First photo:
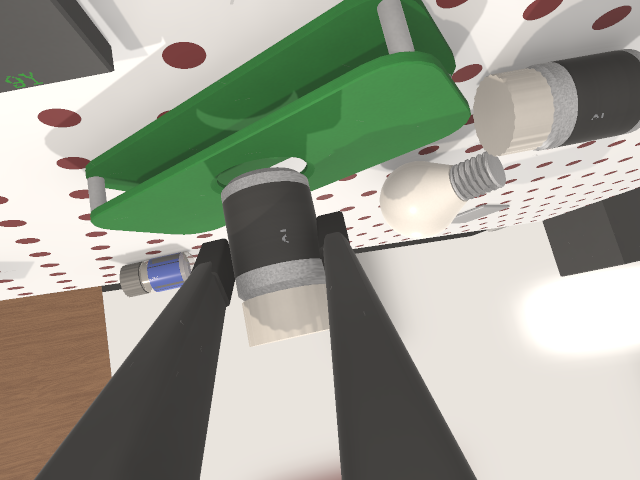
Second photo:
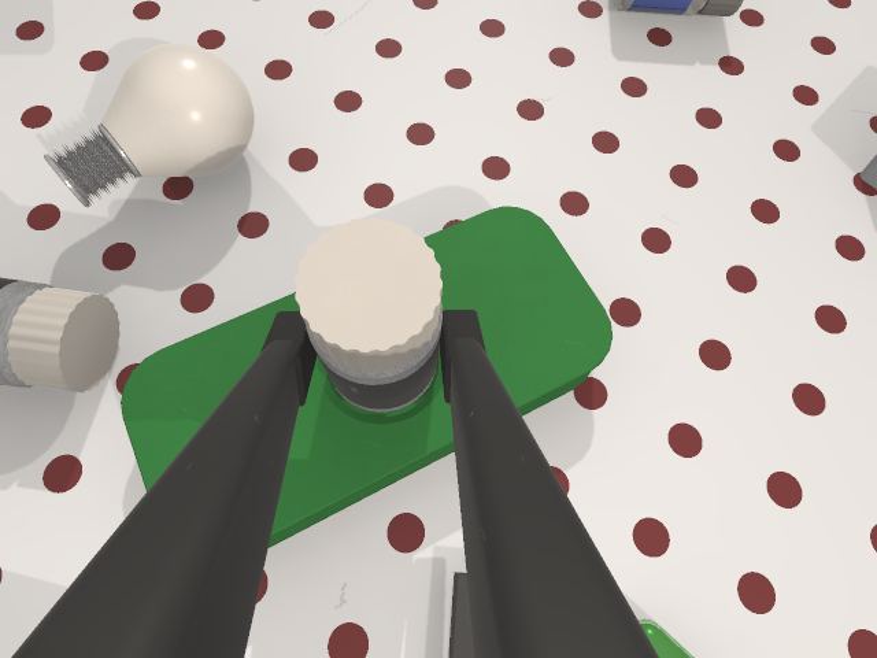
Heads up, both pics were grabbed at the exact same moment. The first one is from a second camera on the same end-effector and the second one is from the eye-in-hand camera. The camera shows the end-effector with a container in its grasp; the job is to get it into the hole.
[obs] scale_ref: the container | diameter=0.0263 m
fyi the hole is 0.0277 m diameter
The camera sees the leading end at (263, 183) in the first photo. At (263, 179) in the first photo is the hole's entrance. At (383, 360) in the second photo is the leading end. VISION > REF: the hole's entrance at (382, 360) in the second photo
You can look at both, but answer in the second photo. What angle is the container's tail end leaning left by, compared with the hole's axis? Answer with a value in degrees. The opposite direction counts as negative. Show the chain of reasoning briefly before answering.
Leading end at (383, 360)
30 mm back along its center line: (375, 316)
If it were straight, that would be at (376, 311)
The difference has a component of 1.9 px left
At about 5.13 px/mm, that's 1.9 / 5.13 = 0.4 mm
Its tail end leans asin(0.4 / 30) = 1° that way, so its leading end points right
Final answer: 1
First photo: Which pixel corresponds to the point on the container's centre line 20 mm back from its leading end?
(276, 246)
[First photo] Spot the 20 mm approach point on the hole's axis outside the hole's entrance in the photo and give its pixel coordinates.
(276, 242)
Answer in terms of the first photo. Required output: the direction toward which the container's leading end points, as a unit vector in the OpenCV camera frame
[-0.21, -0.95, 0.23]
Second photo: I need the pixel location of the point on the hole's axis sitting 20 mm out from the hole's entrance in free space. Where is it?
(378, 330)
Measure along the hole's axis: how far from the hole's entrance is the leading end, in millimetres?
1.5 mm
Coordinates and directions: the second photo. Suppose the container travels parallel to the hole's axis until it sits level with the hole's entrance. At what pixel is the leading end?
(383, 362)
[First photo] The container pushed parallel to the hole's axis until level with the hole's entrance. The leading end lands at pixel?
(263, 178)
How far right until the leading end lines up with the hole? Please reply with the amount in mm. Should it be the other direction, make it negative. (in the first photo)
0.2
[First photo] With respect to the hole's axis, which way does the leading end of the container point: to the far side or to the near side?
far side
